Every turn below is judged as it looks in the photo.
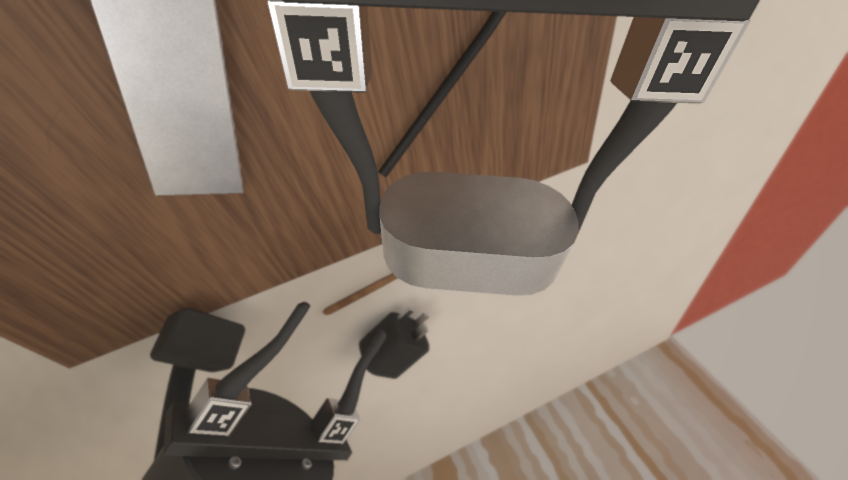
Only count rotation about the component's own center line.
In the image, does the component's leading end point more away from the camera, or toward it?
away
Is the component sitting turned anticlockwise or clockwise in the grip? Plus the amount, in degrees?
4 deg clockwise
